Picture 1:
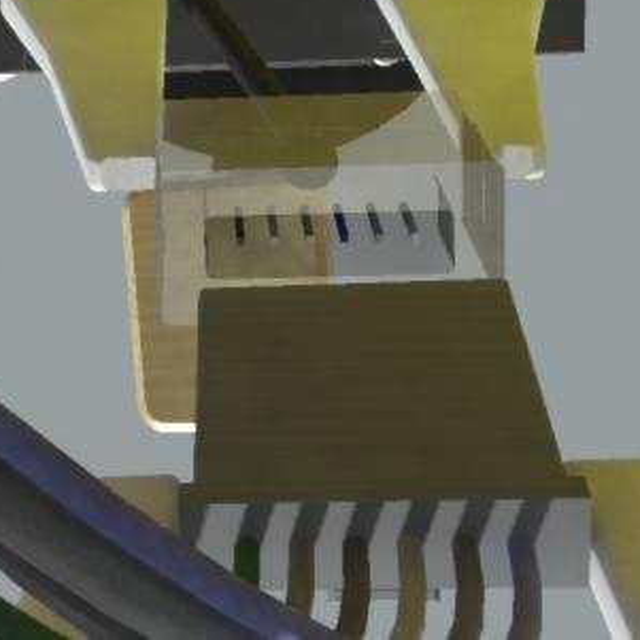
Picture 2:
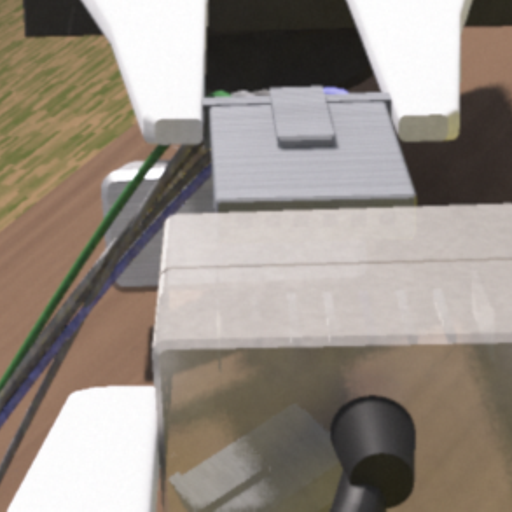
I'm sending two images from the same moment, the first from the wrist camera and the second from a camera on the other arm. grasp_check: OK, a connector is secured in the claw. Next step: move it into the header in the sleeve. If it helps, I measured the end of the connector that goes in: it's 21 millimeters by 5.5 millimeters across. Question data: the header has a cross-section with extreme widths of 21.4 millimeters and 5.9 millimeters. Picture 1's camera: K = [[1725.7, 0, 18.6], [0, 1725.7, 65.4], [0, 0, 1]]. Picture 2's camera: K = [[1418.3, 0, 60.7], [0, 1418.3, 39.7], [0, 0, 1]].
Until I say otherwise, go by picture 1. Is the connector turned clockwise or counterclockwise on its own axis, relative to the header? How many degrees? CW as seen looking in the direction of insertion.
Counterclockwise, 1°

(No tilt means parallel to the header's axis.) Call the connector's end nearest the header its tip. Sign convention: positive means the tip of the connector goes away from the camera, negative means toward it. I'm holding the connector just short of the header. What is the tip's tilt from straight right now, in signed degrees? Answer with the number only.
-8

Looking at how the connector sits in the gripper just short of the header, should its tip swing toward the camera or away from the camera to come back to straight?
Its tip should swing 8° away from the camera.

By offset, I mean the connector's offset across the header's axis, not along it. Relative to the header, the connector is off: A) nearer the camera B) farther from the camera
A

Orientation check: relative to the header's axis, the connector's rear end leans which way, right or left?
Left

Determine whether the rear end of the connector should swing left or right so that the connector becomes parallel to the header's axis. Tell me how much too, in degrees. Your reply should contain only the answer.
Right, 3°

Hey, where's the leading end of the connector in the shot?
(352, 315)

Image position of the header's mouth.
(328, 245)

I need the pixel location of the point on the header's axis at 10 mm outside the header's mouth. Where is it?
(339, 287)

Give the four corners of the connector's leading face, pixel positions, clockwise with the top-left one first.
(197, 286), (508, 275), (508, 345), (202, 354)

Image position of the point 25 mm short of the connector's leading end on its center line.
(382, 545)

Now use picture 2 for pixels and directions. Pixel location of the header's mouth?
(343, 287)

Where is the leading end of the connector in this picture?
(315, 220)

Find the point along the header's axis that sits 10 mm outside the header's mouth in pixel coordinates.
(334, 242)

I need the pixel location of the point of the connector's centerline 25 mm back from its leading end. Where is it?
(295, 117)

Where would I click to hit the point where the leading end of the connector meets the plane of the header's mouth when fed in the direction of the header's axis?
(337, 347)

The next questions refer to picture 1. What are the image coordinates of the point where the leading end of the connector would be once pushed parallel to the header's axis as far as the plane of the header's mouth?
(320, 184)
